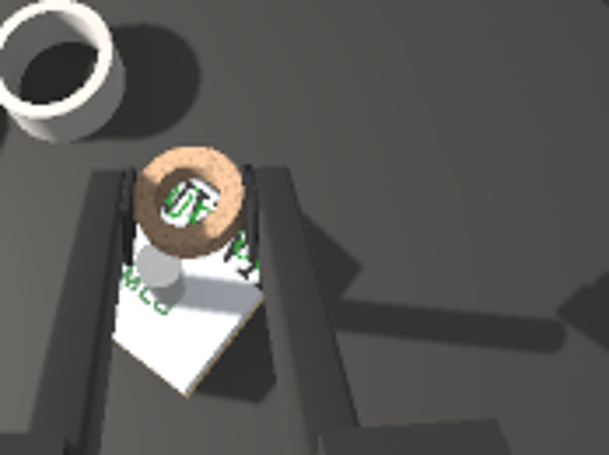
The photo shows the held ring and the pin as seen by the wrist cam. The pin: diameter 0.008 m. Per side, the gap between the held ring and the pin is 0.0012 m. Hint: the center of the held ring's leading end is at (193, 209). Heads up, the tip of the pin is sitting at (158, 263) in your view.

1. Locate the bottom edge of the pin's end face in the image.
(158, 287)
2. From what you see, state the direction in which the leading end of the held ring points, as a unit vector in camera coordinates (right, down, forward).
[0.21, 0.44, 0.87]
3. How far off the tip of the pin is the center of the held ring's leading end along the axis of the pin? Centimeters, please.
Can't tell exactly from nearly end-on: about 0 to 1.5 cm. A look from the side would settle it.
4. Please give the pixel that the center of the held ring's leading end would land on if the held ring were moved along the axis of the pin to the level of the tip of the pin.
(193, 219)
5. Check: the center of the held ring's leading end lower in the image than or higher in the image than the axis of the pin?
higher
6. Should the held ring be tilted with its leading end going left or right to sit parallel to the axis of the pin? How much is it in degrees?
Unclear from this view: probably between 34.0° left and 5.0° left. A closer look or another angle would help.
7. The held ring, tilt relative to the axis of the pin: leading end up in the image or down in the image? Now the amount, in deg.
Unclear from this view: somewhere between 5.0° down and 34.0° down. I'd look again from closer, or from another side.
